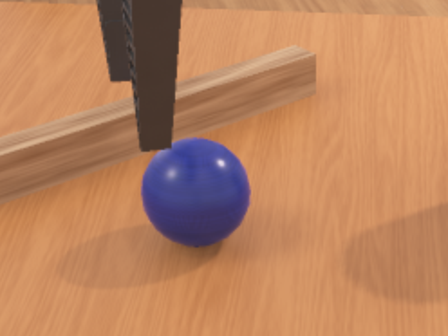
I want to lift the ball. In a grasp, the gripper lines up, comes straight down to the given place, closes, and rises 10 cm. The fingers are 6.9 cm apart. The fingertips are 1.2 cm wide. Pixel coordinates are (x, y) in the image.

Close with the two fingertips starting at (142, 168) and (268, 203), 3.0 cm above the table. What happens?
It's held firmly, and lifts cleanly.
